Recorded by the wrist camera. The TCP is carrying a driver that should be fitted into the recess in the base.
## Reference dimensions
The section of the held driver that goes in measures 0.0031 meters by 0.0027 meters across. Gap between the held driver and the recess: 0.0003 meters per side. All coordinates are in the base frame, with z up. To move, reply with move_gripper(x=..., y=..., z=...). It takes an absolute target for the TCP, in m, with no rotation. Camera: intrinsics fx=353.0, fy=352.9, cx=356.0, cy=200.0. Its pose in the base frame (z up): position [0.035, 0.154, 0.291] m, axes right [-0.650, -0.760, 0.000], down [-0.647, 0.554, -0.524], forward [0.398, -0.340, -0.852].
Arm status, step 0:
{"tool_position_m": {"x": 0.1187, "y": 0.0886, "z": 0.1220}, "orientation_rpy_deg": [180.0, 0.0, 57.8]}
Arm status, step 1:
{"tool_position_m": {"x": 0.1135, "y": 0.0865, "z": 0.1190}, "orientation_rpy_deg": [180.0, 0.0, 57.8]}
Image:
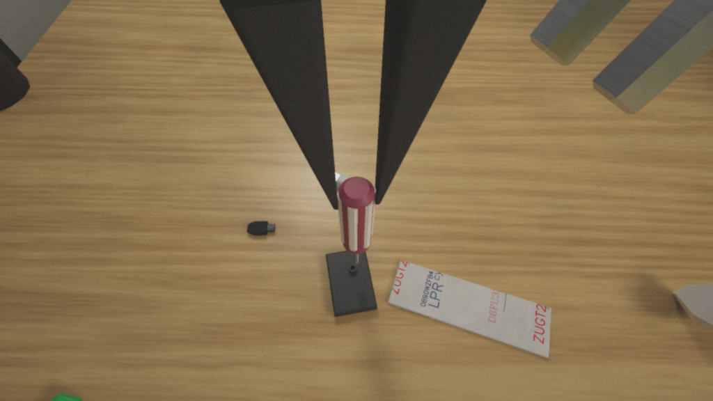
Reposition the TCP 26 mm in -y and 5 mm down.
move_gripper(x=0.1135, y=0.0605, z=0.1140)
